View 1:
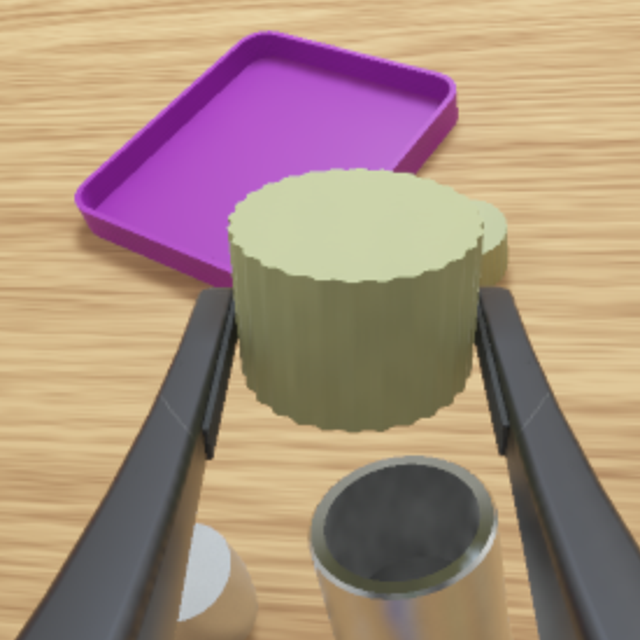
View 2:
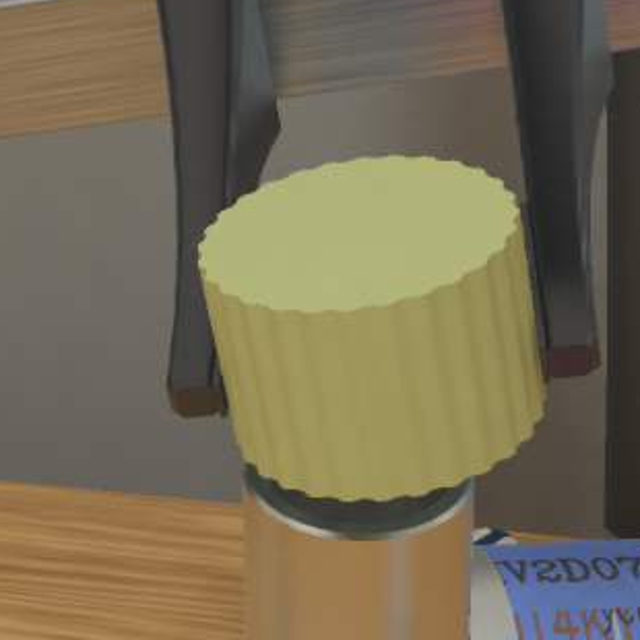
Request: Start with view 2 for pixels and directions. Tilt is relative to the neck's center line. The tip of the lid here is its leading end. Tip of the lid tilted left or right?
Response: Right
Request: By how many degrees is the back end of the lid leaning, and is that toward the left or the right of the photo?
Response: 9°, toward the left.
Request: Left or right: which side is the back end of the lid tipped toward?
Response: Left
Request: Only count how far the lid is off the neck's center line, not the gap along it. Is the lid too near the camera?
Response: Yes
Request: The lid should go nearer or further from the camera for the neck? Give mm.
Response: Further, 13 mm.
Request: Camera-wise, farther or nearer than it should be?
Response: Nearer
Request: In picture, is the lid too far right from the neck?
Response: Yes
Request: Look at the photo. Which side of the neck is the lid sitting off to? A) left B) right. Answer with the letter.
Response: B
